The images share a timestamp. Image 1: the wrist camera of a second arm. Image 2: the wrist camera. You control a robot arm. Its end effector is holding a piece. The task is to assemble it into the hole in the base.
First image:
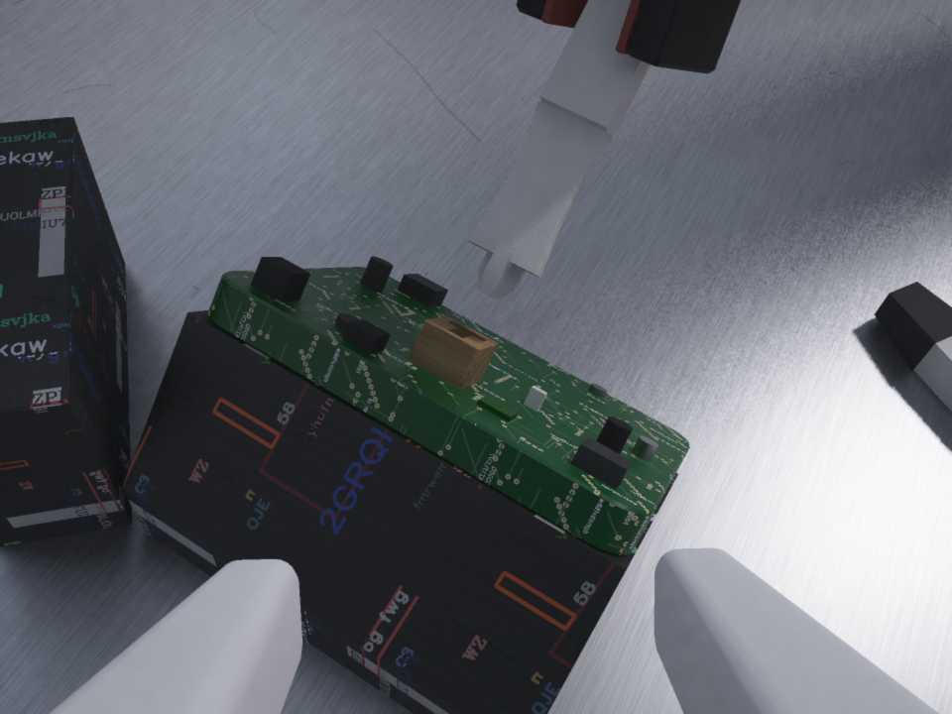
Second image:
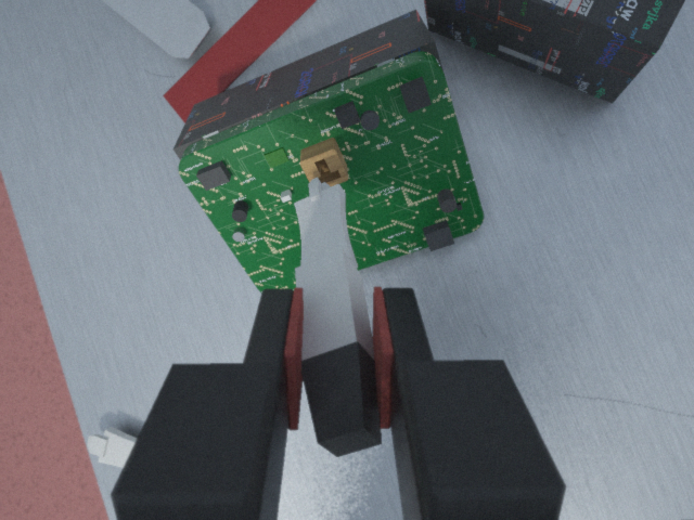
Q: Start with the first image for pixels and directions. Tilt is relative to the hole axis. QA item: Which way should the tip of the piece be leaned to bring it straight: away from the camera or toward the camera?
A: The tip should be leaned 10° away from the camera.
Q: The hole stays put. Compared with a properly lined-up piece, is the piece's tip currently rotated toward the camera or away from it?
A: The tip is rotated 10° toward the camera.
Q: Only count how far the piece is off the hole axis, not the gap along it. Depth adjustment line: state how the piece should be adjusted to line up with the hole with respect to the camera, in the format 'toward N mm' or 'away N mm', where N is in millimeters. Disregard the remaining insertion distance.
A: away 2 mm
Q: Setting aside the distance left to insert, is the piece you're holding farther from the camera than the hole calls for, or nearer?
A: Nearer
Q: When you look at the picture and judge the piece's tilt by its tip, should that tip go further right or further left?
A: The tip should go further right.
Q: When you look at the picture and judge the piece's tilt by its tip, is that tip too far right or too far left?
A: The tip is too far left.
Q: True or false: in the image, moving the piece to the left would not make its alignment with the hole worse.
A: True
